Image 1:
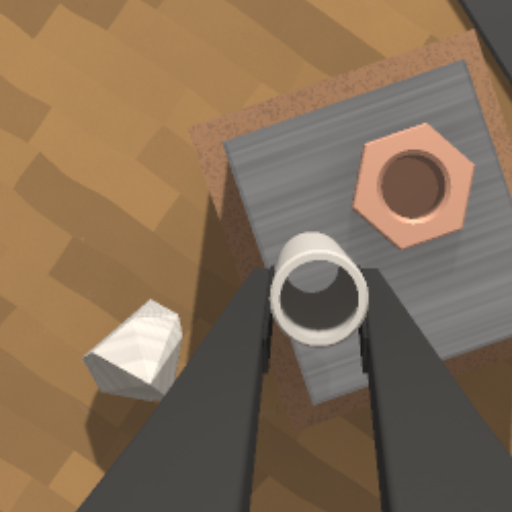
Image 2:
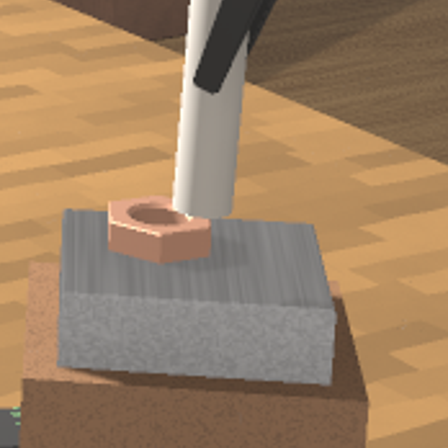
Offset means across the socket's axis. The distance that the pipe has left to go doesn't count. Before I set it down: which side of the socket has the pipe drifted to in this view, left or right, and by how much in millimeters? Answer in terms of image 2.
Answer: Right, 9.8 millimeters
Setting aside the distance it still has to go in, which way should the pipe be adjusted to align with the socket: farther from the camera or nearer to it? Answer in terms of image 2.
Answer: Farther
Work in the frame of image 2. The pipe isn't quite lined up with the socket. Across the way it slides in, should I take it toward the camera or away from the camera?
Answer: away
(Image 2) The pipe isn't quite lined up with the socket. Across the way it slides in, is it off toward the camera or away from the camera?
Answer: toward
